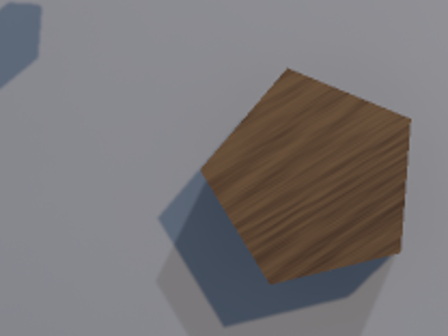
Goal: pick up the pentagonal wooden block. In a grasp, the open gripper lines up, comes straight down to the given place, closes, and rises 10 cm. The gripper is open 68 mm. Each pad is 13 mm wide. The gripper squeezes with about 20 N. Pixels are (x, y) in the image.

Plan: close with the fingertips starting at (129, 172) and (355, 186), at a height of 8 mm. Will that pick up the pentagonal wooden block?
No
